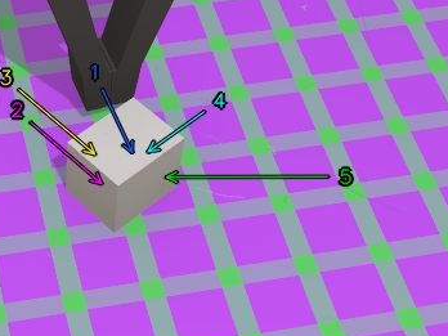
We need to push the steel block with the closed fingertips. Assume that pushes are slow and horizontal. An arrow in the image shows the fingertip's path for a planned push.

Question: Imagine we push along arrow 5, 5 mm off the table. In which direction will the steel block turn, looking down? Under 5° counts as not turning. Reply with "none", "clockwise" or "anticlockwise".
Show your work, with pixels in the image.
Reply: The push goes from (328, 176) to (166, 177).
In the image, it goes mostly left.
The center of mass is at (123, 164). Projected to the push's height, it's at (122, 177).
The push's line passes through the center of mass.
Pushing left, through the center of mass, slides it with almost no turn.
Answer: none
